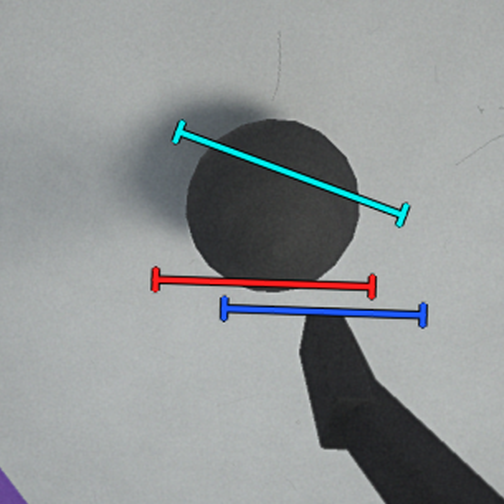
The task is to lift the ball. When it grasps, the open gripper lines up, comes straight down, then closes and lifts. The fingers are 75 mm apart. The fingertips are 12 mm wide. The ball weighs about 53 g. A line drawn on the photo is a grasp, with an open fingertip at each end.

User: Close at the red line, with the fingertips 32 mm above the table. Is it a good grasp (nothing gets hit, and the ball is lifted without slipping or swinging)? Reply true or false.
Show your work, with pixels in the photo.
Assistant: Open fingertips: (155, 279) and (372, 286)
Way in: clear.
The fingers overlap it by 13 mm from their tips.
They only catch its edge, so the first finger pushes it aside.
Answer: false
